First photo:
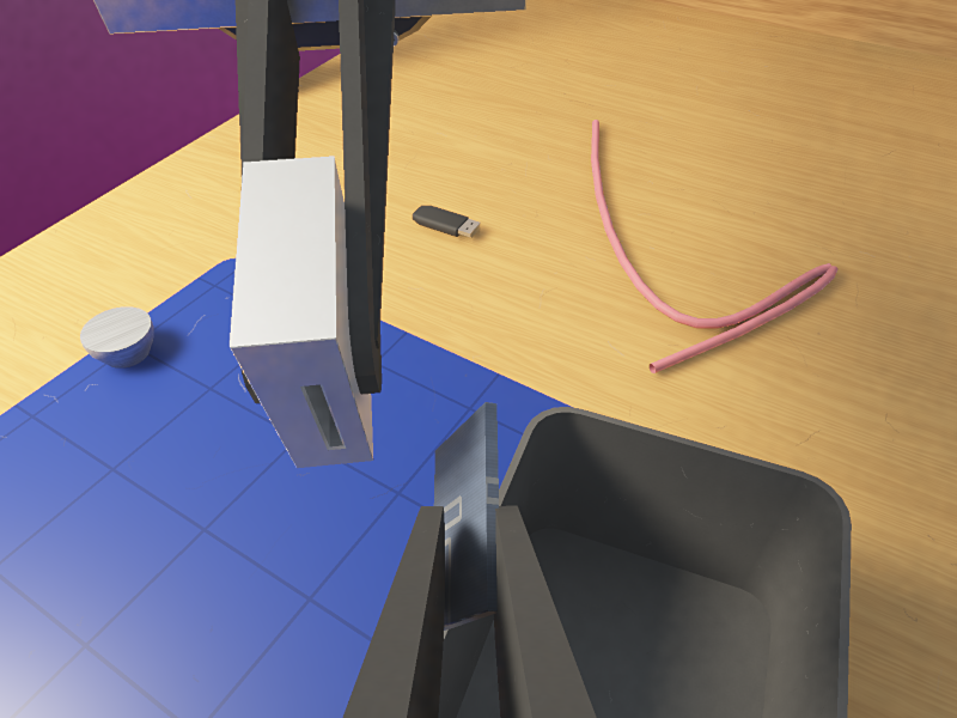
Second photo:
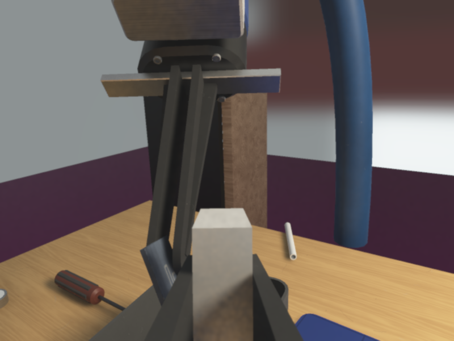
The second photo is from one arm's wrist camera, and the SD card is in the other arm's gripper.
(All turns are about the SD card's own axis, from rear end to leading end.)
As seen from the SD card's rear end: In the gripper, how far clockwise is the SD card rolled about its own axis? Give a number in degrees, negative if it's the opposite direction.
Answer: 22
